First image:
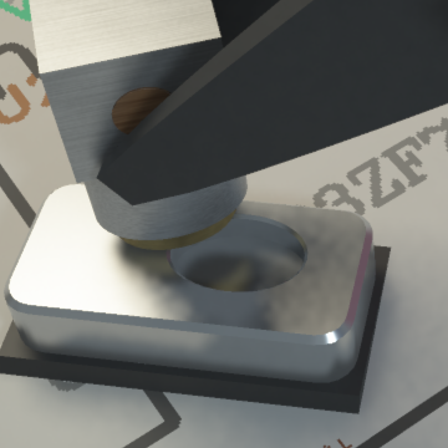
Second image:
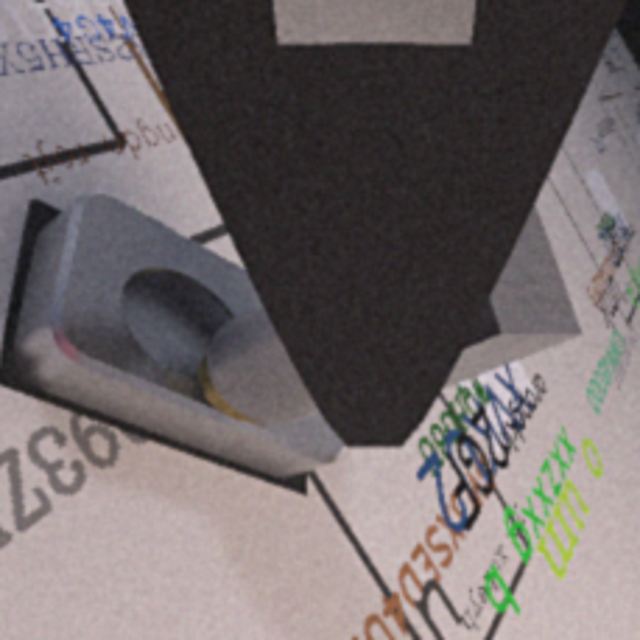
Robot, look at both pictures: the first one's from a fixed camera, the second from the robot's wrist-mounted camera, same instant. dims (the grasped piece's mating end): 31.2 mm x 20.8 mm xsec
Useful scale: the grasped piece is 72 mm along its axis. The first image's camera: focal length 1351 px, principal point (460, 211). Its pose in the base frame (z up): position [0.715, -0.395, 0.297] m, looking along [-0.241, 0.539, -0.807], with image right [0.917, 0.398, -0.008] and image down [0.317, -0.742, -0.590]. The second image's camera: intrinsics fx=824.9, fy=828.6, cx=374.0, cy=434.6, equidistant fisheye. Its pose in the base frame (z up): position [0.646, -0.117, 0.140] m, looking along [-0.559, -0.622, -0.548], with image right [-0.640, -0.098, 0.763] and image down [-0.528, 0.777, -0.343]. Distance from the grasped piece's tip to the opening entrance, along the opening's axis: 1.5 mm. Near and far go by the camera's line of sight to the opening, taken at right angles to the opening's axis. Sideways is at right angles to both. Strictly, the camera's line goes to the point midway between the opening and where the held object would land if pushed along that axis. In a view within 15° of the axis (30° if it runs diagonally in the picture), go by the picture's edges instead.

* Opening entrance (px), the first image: (237, 252)
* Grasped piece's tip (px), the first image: (176, 217)
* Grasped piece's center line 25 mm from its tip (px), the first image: (159, 151)
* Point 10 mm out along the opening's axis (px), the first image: (232, 226)
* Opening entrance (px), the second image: (186, 324)
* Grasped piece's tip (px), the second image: (246, 380)
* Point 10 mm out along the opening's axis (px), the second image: (215, 308)
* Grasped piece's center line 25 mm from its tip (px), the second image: (327, 341)
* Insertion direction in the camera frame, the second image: [-0.77, 0.26, 0.59]
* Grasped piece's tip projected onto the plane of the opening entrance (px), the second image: (242, 382)
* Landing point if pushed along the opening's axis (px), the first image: (177, 221)
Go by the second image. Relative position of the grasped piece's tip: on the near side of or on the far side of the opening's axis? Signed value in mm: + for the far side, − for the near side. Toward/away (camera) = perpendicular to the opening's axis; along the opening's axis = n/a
8
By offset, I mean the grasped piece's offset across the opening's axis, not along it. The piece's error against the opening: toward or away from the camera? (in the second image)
Away
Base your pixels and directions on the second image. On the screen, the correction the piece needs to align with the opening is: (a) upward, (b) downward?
(a) upward
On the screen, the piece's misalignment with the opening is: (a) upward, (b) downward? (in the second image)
(b) downward
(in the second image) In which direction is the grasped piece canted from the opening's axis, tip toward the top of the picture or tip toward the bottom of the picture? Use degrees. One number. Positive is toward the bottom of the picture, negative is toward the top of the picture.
1
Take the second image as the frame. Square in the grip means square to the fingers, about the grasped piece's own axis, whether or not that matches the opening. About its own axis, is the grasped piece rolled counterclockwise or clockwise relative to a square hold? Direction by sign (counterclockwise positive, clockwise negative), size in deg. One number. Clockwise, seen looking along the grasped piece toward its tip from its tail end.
24
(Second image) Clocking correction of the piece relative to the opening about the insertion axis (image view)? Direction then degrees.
CW 24 deg
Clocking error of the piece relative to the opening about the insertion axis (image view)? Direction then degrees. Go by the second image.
CCW 24 deg
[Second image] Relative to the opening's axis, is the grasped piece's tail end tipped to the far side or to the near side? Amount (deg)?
1 degree to the far side
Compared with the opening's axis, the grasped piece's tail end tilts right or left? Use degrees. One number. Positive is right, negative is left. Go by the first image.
-1
